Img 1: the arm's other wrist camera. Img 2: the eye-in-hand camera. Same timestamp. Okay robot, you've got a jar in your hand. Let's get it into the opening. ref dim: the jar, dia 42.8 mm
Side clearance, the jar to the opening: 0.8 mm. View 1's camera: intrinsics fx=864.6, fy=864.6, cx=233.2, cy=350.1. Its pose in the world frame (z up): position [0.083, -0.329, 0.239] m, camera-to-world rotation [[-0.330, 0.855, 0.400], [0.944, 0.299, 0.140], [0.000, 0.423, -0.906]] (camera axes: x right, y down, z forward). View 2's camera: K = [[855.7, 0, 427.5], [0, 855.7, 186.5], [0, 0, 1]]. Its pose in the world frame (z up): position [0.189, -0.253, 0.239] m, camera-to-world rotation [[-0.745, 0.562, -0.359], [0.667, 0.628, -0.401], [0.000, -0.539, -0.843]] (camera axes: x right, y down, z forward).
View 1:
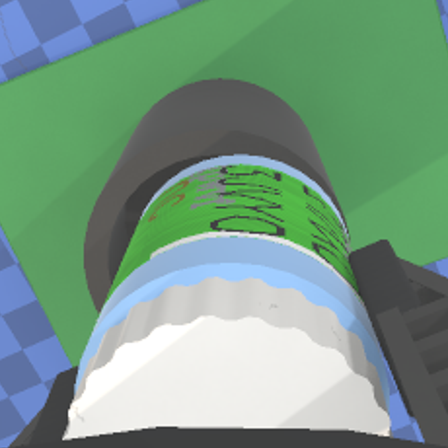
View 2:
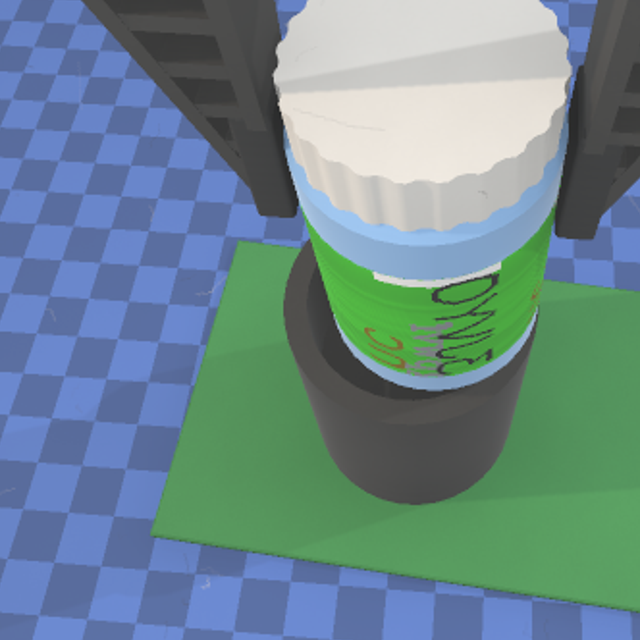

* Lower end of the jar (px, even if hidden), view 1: (241, 260)
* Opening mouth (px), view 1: (217, 264)
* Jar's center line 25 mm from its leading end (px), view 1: (238, 309)
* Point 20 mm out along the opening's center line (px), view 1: (215, 301)
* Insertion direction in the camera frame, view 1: [0.00, -0.42, 0.91]
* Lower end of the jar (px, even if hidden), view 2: (435, 294)
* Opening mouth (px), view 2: (411, 298)
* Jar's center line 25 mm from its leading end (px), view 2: (432, 235)
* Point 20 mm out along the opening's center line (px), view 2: (409, 254)
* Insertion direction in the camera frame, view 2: [0.00, 0.54, 0.84]
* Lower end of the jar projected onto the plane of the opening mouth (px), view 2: (435, 300)
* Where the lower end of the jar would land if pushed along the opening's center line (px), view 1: (241, 255)

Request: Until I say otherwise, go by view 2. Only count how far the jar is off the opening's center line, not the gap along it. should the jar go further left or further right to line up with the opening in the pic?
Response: further left

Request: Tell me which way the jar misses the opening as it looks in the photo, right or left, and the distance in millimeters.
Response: Right, 5.1 millimeters

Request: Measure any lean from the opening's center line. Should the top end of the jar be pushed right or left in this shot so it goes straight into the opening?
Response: Right.

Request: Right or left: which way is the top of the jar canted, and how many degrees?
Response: Left, 2 degrees
